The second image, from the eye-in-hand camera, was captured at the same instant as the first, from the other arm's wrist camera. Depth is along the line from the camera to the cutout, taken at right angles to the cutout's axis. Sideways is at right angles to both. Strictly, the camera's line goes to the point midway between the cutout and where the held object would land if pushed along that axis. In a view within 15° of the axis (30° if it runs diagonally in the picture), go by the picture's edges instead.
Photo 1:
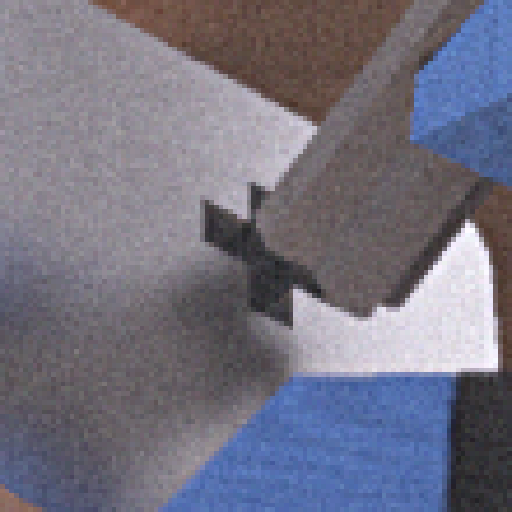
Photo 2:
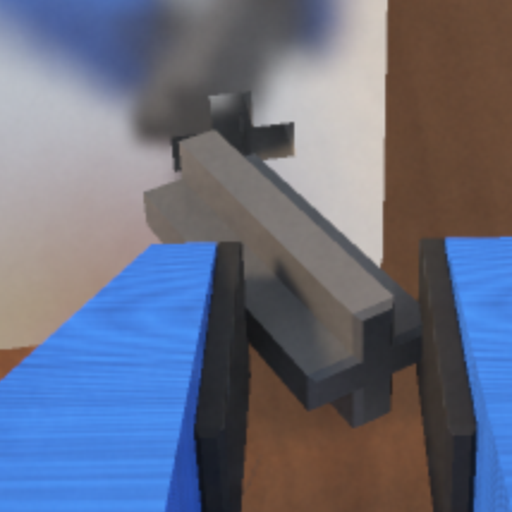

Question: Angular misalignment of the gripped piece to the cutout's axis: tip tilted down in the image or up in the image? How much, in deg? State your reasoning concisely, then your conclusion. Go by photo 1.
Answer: Tip at [322, 268]
10 mm back along its center line: [397, 171]
If it were straight, that would be at [404, 200]
The difference has a component of 26.9 px up in the image
At about 12.95 px/mm, that's 26.9 / 12.95 = 2.1 mm
Its rear end leans asin(2.1 / 10) = 12° that way, so its tip points down in the image
So: Down, 12°

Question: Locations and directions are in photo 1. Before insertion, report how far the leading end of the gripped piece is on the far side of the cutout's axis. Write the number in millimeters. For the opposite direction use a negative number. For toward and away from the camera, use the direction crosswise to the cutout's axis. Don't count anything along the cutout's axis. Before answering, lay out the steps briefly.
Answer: Photo 1: tip at [322, 268], cutout at [270, 254]
Photo 2: tip at [198, 186], cutout at [233, 147]
Let g be the gap along the axis, d the offset away from photo 1's camera, and s the offset downward in photo 1
s ≈ 3.5 mm
In photo 1 it looks 2.4 mm out along the axis: 0.81 g + 0.59 d - 0.01 s = 2.4
In photo 2 it looks -4.8 mm across the axis (right is positive): 0.69 d - 0.72 s = -4.8
Solving: g = 5.4 mm, d = -3.3 mm
So: -3.3

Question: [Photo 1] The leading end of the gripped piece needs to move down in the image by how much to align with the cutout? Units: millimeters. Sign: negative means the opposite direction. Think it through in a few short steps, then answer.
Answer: Tip at [322, 268], cutout at [270, 254]
Gap along the axis ≈ 5.3 mm
Pushed straight in, it lands at [280, 303]
Its miss has a component of 43.8 px down in the image
Scale that way ≈ 12.48 px/mm
Offset = 43.8 / 12.48 = 3.5 mm
So: -3.5

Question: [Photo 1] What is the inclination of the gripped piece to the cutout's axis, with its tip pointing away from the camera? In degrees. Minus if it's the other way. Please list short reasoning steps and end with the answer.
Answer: If it were straight, the gripped piece would be seen about 55° from end-on
It's seen about 71° from end-on
Its rear end leans 71 - 55 = 16° away from the camera, so its tip points towards the camera
So: -16
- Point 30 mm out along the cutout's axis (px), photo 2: [284, 322]
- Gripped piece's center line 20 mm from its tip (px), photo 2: [295, 285]
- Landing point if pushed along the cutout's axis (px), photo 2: [192, 159]
